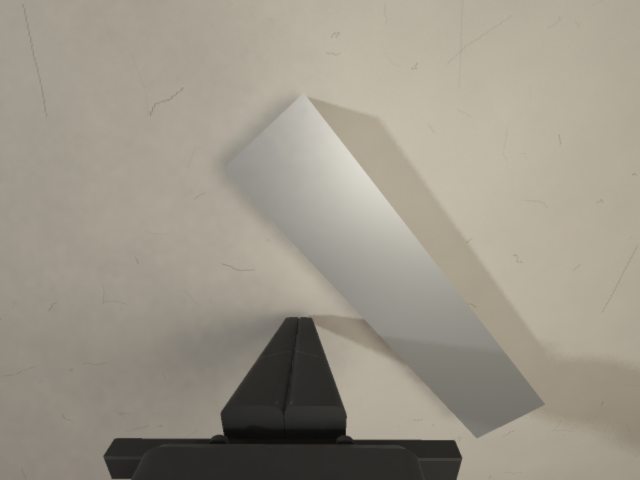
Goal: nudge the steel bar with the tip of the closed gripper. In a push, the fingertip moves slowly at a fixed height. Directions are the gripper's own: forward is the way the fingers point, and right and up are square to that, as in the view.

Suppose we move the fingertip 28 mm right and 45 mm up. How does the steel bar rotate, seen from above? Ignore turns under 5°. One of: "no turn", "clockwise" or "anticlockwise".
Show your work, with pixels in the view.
The push goes from (299, 320) to (361, 234).
In the view, it goes mostly up.
The center of mass is at (405, 294).
The push's line passes left of the center of mass.
Pushing up, left of the center of mass, turns it clockwise.
Answer: clockwise

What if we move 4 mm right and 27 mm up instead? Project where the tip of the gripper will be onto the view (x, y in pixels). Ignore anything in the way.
(305, 271)

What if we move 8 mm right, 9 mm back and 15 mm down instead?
(315, 357)

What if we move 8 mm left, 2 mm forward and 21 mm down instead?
(284, 351)

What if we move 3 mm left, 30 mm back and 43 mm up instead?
(283, 271)

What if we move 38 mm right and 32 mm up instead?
(382, 261)
